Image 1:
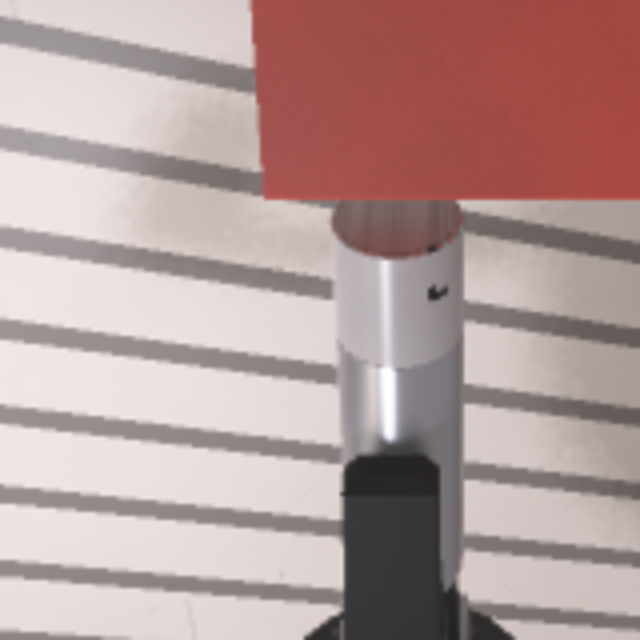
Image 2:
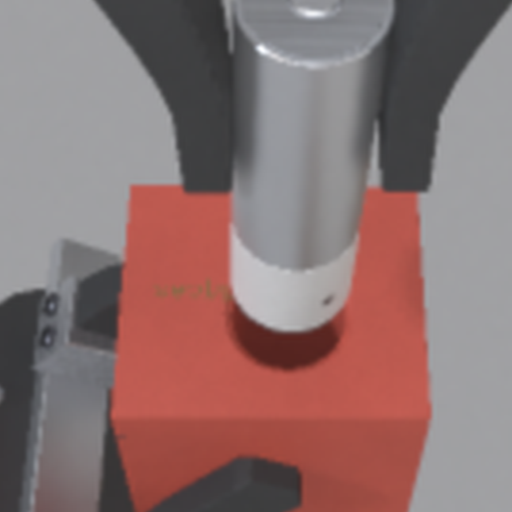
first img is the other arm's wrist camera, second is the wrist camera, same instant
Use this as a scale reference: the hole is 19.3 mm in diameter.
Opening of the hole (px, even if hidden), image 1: (429, 81)
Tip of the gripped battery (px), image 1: (397, 216)
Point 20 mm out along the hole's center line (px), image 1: (430, 211)
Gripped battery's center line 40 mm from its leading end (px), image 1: (402, 437)
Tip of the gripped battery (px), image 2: (291, 277)
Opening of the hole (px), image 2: (289, 312)
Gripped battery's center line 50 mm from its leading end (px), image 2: (307, 79)
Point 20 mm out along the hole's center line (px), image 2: (290, 253)
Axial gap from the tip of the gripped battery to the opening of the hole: 21 mm
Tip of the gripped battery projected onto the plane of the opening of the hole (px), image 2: (290, 337)
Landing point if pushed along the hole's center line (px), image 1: (394, 81)
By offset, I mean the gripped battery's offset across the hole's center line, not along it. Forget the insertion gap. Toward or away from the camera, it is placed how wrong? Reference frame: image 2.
Too much toward the camera
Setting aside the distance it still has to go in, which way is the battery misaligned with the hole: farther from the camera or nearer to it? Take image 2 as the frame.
Nearer
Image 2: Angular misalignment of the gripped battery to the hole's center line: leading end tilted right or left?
Left
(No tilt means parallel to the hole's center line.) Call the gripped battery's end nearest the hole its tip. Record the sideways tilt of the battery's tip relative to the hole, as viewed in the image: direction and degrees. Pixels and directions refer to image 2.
Left, 1.7°
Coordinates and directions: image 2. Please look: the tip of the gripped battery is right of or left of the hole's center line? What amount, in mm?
0 mm
